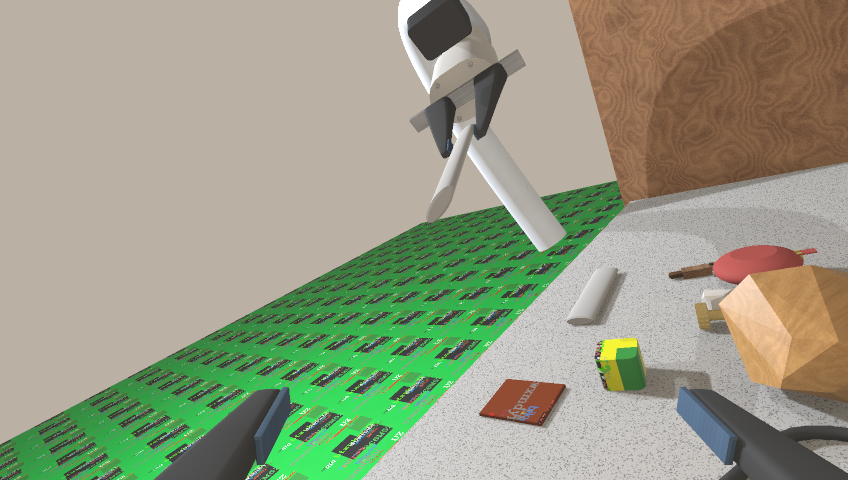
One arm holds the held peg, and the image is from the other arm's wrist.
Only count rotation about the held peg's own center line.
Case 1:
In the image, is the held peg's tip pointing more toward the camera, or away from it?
Toward

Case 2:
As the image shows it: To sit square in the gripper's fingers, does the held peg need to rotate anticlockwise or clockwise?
Clockwise

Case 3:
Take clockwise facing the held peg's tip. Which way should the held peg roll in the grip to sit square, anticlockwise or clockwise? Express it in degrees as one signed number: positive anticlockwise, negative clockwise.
-27.6

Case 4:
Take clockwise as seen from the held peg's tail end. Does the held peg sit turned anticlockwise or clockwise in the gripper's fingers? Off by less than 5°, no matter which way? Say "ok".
Clockwise

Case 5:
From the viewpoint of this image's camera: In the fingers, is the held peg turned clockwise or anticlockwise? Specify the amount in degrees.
27.6° anticlockwise
